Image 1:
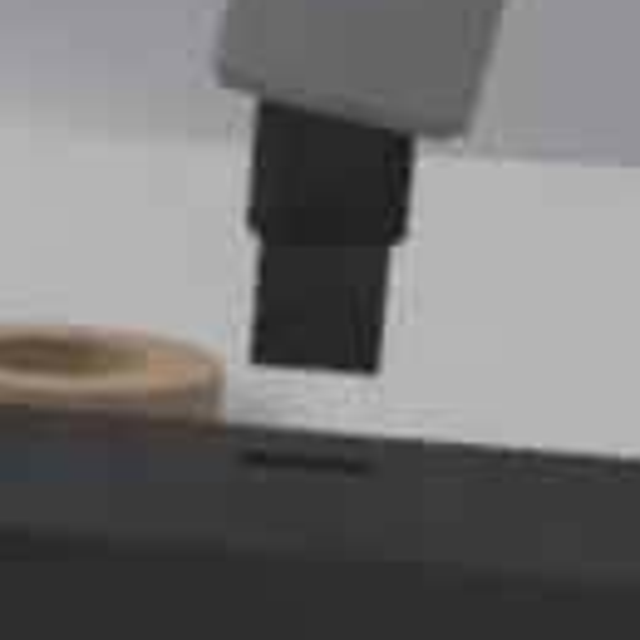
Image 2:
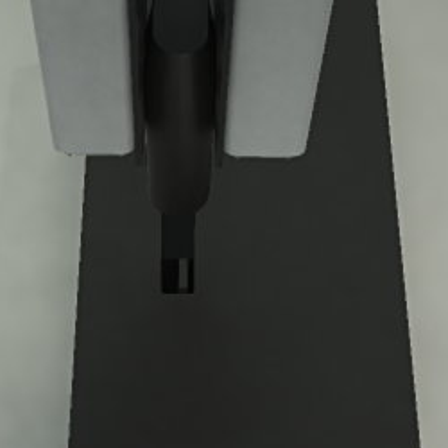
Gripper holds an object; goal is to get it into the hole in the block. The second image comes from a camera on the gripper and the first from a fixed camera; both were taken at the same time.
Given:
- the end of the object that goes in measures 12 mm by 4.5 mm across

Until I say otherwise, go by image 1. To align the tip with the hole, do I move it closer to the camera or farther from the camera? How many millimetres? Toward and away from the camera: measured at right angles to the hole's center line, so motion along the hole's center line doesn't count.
0.0 mm
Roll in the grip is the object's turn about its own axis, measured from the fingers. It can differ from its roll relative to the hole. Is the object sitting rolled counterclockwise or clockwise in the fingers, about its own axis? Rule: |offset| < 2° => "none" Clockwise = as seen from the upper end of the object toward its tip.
none
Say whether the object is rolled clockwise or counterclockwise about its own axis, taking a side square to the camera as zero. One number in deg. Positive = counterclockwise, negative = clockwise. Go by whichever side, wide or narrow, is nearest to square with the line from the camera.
-4
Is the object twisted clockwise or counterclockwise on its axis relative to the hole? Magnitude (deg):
0°
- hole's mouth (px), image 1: x=306, y=463
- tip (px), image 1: x=314, y=367
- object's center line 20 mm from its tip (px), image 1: x=333, y=149
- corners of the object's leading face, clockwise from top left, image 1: x=253, y=357, x=381, y=368, x=377, y=377, x=248, y=366
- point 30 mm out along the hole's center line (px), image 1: x=334, y=139
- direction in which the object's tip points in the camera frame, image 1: [-0.05, 0.93, 0.36]
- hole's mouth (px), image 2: x=177, y=258
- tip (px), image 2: x=178, y=224
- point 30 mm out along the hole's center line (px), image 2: x=179, y=123
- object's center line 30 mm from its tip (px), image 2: x=180, y=65
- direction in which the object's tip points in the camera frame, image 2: [-0.01, 0.34, 0.94]
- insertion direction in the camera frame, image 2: [-0.01, 0.34, 0.94]
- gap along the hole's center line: 9.1 mm
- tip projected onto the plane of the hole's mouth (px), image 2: x=177, y=258
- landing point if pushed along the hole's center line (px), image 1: x=306, y=463
